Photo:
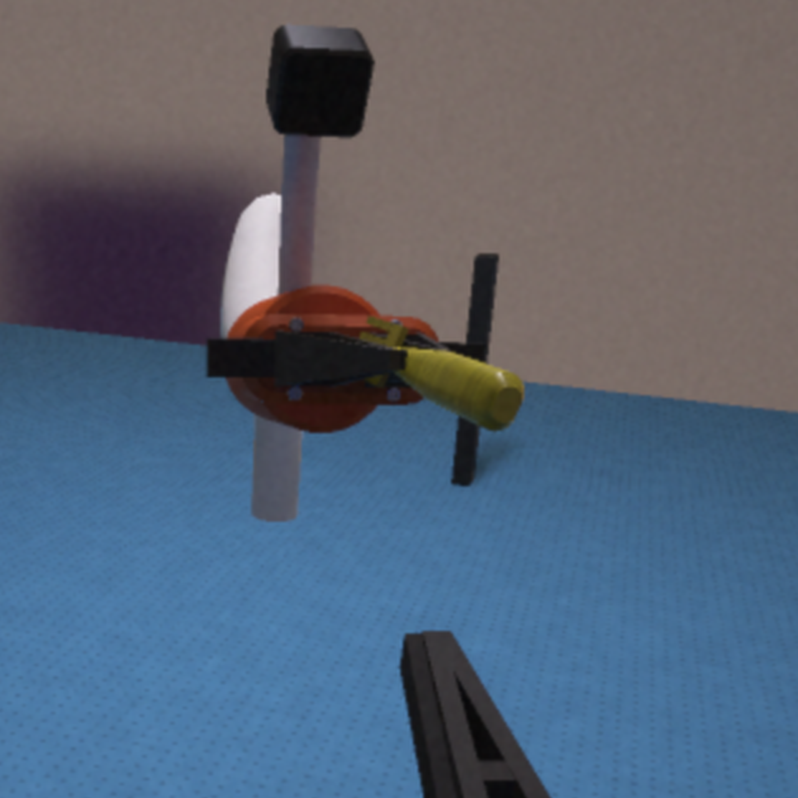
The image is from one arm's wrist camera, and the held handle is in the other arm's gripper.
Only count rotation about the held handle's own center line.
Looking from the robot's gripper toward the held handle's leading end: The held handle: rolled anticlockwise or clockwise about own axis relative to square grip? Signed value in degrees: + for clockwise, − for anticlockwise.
-21
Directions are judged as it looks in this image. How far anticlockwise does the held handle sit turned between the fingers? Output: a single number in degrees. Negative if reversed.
-21
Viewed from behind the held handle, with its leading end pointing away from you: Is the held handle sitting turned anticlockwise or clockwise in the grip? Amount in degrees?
anticlockwise, 21 degrees
